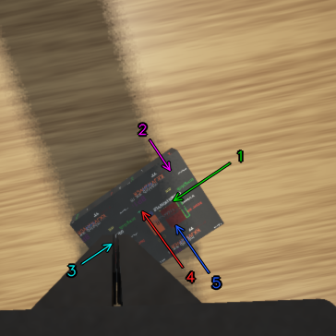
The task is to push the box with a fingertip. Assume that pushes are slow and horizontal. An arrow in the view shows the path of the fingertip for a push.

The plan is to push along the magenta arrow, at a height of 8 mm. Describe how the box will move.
It slides, and turns clockwise by about 15° (seen from above).
